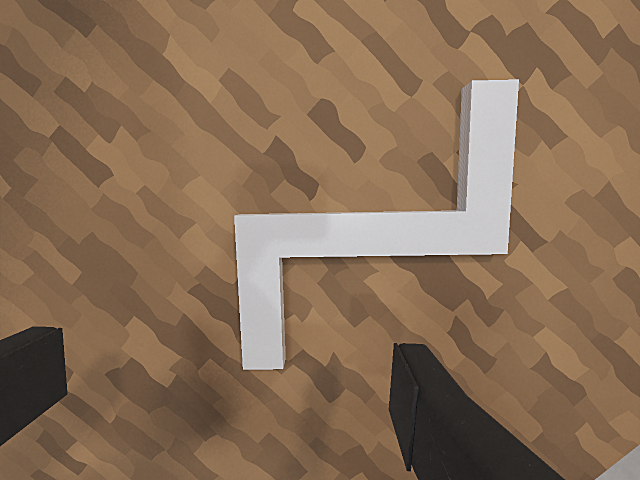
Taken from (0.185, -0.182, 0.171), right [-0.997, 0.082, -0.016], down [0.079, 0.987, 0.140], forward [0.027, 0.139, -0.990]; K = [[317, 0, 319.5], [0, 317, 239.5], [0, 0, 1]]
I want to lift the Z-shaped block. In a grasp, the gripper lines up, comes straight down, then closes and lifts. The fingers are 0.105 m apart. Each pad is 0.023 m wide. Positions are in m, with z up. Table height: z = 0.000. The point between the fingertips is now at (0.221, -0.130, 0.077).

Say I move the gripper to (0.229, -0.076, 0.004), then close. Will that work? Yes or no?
No

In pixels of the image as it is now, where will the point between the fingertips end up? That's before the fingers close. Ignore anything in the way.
(263, 387)

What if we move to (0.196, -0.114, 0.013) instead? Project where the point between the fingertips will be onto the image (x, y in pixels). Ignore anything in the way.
(315, 328)

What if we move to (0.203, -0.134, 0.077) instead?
(281, 353)

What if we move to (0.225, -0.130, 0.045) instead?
(242, 328)

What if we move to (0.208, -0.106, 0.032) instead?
(290, 360)

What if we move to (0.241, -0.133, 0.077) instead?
(164, 363)

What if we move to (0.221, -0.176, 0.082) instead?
(202, 227)

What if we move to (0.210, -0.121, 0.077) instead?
(262, 390)

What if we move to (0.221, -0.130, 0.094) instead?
(208, 403)
